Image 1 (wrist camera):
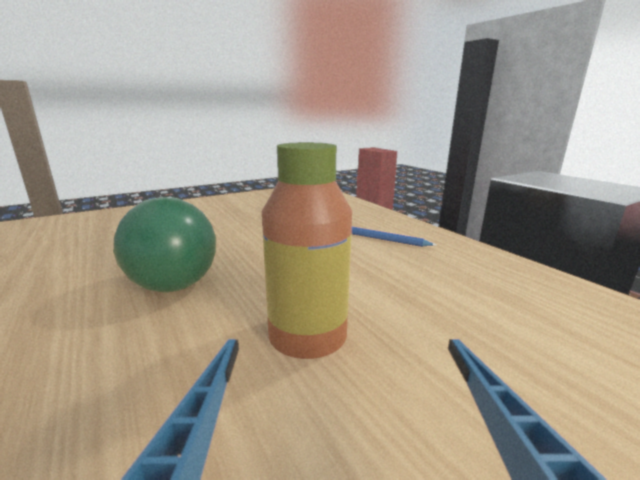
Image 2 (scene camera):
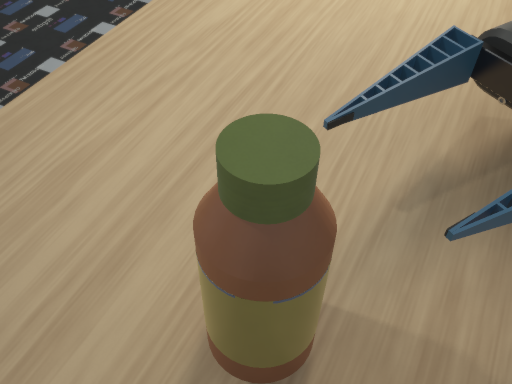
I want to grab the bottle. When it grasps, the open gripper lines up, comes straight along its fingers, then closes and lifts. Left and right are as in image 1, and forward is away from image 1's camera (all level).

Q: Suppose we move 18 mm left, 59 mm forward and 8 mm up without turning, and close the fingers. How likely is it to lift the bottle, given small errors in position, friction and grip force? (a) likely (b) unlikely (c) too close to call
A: c

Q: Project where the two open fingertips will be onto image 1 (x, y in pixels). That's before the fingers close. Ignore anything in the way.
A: [226, 253] and [372, 254]

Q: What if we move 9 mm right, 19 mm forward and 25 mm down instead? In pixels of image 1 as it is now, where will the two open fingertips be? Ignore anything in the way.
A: [275, 363] and [446, 363]

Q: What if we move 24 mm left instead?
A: [169, 342] and [378, 342]
